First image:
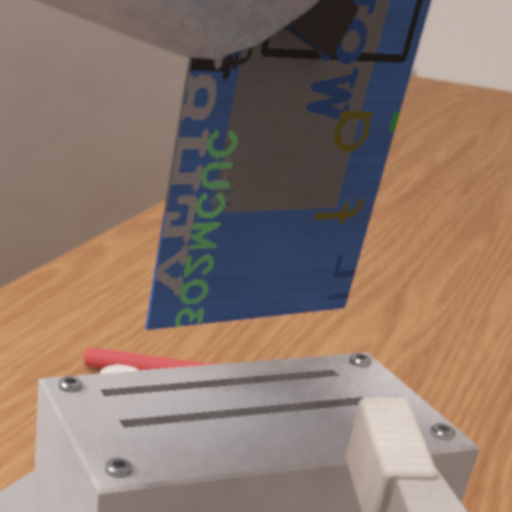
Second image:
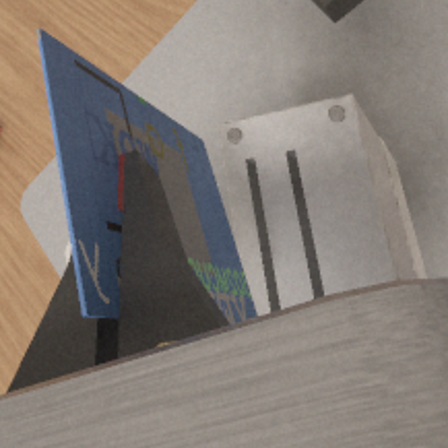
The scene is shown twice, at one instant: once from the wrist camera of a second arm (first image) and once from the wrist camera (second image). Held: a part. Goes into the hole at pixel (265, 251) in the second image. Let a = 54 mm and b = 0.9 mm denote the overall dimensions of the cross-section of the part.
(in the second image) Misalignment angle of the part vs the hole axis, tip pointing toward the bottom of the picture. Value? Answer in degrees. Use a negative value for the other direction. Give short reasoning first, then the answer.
Tip at (228, 225)
50 mm back along its center line: (150, 191)
If it were straight, that would be at (151, 203)
The difference has a component of 11.3 px toward the top of the picture
At about 4.63 px/mm, that's 11.3 / 4.63 = 2.4 mm
Its tail end leans asin(2.4 / 50) = 3° that way, so its tip points toward the bottom of the picture
Answer: 3
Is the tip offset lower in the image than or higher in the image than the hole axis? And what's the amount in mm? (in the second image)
higher, 4.7 mm
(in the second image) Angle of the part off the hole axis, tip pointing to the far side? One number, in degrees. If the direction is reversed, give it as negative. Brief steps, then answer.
Tip at (228, 225)
50 mm back along its center line: (150, 191)
If it were straight, that would be at (151, 203)
The difference has a component of 3.6 px to the far side
At about 4.01 px/mm, that's 3.6 / 4.01 = 0.9 mm
Its tail end leans asin(0.9 / 50) = 1° that way, so its tip points to the near side
Answer: -1
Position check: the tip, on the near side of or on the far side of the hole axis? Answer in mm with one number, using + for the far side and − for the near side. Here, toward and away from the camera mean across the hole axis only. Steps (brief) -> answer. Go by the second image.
The second image: tip at (228, 225), hole at (265, 251)
The first image: tip at (250, 318), hole at (223, 382)
Let g be the gap along the axis, d the offset away from the second image's camera, and s the offset downward in the second image
s ≈ -4.7 mm
In the second image it looks 11.3 mm out along the axis: 0.28 g + 0.96 d + 0.04 s = 11.3
In the first image it looks 14.7 mm out along the axis: 0.89 g + 0.45 d - 0.06 s = 14.7
Solving: g = 11.9 mm, d = 8.5 mm
Answer: 8.5
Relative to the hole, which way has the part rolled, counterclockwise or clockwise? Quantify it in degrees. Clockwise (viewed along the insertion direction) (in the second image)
counterclockwise, 11°
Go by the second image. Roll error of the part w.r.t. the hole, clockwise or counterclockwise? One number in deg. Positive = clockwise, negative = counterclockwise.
-11
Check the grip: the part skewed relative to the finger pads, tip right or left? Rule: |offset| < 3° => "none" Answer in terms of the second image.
none
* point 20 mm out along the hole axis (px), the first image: (237, 297)
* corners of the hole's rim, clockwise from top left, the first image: (99, 389), (333, 369), (340, 375), (104, 396)
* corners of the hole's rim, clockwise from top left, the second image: (245, 159), (254, 157), (289, 357), (278, 358)
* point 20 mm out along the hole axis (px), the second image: (244, 247)
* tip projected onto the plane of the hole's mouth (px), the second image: (241, 228)
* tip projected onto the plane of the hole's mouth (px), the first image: (242, 366)
